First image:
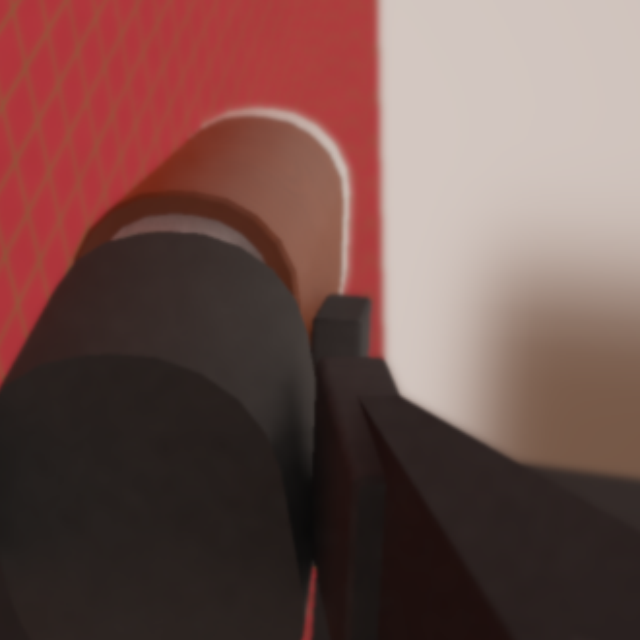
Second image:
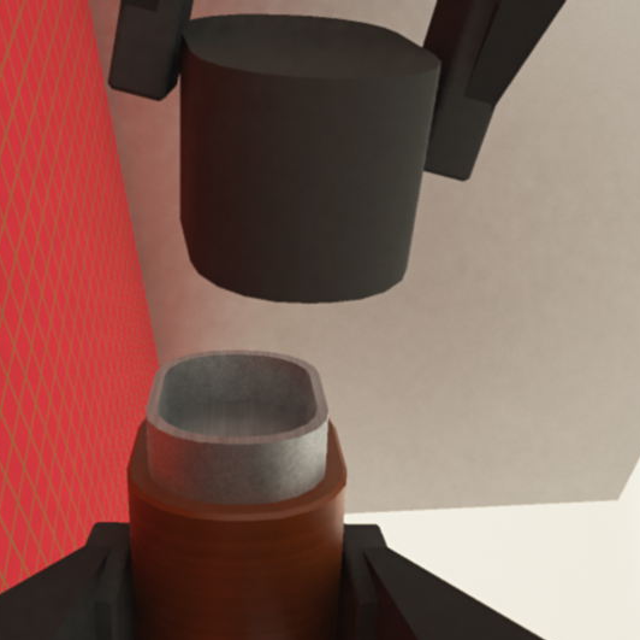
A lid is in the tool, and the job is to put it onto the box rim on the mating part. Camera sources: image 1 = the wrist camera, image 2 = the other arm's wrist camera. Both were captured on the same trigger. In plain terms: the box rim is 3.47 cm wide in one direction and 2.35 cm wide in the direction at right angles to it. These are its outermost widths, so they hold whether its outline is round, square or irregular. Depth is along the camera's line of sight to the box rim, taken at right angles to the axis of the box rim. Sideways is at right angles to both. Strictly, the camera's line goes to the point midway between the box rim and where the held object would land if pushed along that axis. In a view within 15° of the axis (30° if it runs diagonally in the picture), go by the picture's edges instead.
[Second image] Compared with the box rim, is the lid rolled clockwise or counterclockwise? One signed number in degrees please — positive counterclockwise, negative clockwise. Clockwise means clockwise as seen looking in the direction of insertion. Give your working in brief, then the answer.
Across its leading end, its midline runs from (184, 241) to (386, 237)
Matched to the box rim, that would run from (184, 235) to (389, 243)
So it's rolled about 9° counterclockwise
Final answer: 9
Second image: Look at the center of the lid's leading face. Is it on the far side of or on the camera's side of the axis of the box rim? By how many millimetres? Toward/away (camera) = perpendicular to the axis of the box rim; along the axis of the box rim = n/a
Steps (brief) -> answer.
The second image: leading end at (287, 239), box rim at (237, 390)
The first image: leading end at (186, 397), box rim at (167, 371)
Let g be the gap along the axis, d the offset away from the second image's camera, and s the offset to the right in the second image
s ≈ 6.3 mm
In the second image it looks 19.9 mm out along the axis: 0.93 g + 0.36 d - 0.01 s = 19.9
In the first image it looks 1.2 mm out along the axis: 0.41 g - 0.8 d - 0.44 s = 1.2
Solving: g = 19.5 mm, d = 5.0 mm
Final answer: 5.0 mm to the far side
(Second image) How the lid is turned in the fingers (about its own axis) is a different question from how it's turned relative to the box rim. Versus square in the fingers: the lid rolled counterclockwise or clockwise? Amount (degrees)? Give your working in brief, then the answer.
Across its leading end, its midline runs from (184, 241) to (386, 237)
Square in the fingers, that would run from (184, 234) to (390, 245)
So it's rolled about 11° counterclockwise
Final answer: 11° counterclockwise
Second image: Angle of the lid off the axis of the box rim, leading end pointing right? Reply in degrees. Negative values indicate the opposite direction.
-2
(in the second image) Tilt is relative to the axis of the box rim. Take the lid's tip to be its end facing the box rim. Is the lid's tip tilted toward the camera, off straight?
No.
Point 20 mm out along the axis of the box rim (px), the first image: (125, 436)
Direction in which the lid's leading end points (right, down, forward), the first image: [0.22, -0.43, 0.88]
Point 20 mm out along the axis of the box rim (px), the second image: (238, 242)
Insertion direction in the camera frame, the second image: [-0.01, 0.91, 0.41]
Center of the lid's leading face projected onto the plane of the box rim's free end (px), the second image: (283, 378)
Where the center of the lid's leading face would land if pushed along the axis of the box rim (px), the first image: (221, 337)
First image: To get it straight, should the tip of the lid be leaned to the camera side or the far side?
Lean it 9° to the far side.
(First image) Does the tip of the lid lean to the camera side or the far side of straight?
It leans to the camera side, by 9°.
